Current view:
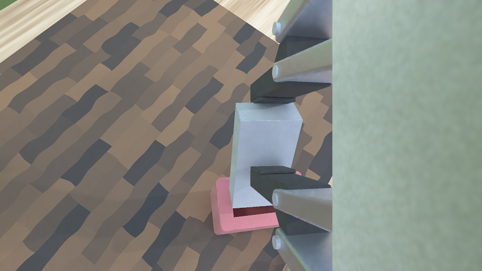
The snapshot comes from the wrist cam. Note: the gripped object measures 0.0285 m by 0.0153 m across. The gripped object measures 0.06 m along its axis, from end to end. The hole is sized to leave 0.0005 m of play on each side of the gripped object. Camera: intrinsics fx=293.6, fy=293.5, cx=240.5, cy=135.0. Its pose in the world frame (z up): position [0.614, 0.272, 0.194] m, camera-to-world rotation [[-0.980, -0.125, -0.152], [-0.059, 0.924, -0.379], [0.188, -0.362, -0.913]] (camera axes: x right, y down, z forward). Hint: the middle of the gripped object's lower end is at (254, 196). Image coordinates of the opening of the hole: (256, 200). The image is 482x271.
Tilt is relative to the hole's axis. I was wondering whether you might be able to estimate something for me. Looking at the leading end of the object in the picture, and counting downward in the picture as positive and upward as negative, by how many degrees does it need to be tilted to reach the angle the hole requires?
-30°

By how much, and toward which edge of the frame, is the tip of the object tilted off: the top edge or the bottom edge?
30° toward the bottom edge

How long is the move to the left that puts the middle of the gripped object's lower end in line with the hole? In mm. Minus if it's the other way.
-2

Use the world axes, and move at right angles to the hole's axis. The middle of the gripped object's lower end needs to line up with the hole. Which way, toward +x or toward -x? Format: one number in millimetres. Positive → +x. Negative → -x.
-2

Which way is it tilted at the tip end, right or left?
right

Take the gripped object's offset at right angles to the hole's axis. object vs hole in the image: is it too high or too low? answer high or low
high

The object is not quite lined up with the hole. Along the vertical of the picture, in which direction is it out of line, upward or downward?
Upward

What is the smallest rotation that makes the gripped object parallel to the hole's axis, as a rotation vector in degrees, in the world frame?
[-30, -7, 0]

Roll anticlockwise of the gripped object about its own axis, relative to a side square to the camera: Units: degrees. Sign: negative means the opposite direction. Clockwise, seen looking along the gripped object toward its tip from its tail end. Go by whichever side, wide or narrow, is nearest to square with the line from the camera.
18

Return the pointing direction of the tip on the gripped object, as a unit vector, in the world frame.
[-0.11, 0.50, -0.86]

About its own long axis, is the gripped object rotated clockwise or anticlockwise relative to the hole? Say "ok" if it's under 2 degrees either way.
clockwise

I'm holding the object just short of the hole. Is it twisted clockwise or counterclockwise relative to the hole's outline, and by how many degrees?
Clockwise, 3 degrees.

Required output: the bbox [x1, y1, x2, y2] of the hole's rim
[230, 185, 281, 217]

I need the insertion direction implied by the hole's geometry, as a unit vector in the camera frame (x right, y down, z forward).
[-0.19, 0.36, 0.91]

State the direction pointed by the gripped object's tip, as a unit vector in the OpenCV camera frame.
[-0.08, 0.79, 0.61]

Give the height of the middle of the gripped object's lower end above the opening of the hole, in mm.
7 mm

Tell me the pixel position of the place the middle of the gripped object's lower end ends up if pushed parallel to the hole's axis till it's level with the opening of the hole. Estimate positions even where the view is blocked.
(252, 198)
